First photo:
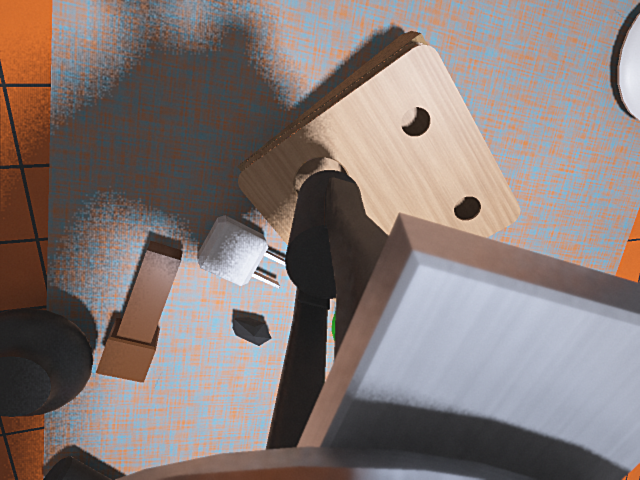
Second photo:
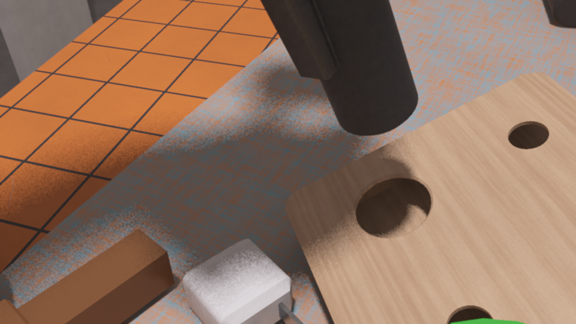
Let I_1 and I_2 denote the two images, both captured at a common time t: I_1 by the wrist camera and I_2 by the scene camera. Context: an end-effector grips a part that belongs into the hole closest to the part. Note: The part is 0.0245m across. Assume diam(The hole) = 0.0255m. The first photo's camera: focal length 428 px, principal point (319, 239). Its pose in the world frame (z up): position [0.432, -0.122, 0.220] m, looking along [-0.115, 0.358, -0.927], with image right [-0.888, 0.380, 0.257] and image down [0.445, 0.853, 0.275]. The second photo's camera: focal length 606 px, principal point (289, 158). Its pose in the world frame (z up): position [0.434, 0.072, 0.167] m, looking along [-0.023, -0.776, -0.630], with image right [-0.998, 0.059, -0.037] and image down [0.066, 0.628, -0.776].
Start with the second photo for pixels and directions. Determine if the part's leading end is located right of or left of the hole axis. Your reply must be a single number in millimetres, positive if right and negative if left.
6.4

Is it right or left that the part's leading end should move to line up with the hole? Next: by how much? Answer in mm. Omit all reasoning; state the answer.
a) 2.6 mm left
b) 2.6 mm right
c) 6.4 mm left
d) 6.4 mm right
c

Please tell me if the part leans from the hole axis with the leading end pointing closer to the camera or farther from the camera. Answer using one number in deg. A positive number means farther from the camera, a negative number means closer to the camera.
-0.8

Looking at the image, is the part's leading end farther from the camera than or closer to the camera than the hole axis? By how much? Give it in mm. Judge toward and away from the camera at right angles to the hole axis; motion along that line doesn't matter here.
farther, 5.4 mm

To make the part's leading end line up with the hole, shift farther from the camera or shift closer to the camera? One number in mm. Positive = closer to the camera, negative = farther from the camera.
5.4
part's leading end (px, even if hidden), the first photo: (329, 198)
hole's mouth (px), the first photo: (321, 184)
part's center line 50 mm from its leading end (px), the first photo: (327, 265)
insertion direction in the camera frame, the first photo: [0.02, -0.47, 0.88]
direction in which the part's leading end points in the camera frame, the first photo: [0.03, -0.46, 0.89]
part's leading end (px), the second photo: (378, 110)
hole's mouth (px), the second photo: (392, 204)
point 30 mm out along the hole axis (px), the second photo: (367, 143)
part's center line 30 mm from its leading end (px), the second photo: (348, 29)
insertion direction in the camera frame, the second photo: [0.35, 0.66, 0.66]
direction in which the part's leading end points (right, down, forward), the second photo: [0.36, 0.67, 0.65]
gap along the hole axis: 35.6 mm
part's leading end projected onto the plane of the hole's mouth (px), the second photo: (406, 186)
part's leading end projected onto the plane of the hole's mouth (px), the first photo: (329, 168)
